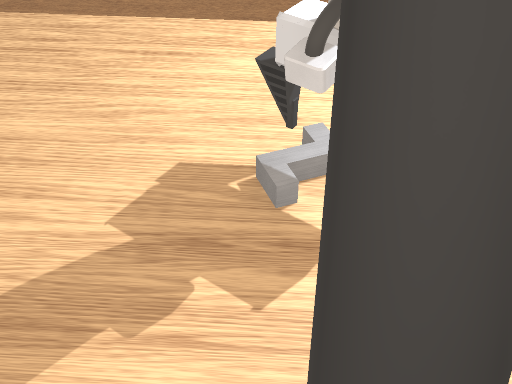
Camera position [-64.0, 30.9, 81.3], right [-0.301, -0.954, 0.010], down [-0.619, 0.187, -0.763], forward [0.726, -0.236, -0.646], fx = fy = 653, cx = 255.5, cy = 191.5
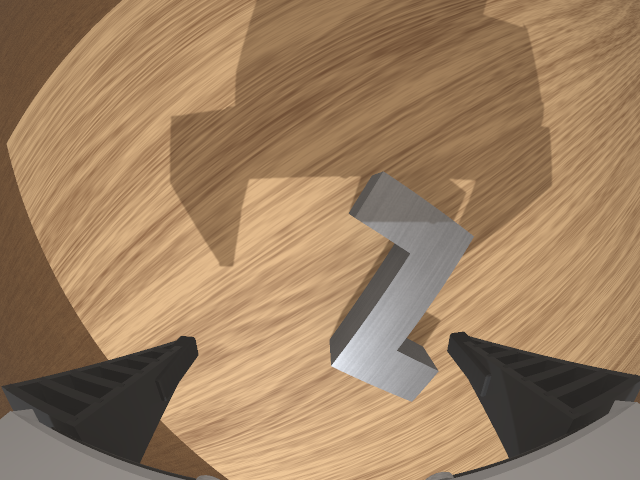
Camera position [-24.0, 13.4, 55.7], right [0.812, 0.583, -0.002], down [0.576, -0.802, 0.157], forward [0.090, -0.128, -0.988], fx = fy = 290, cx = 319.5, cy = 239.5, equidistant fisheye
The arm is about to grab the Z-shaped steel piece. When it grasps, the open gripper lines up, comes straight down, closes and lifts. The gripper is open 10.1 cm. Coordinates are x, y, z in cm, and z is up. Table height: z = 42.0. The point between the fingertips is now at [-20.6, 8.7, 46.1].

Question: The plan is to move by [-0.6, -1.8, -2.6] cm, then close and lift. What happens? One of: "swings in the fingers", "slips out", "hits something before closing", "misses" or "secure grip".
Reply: hits something before closing
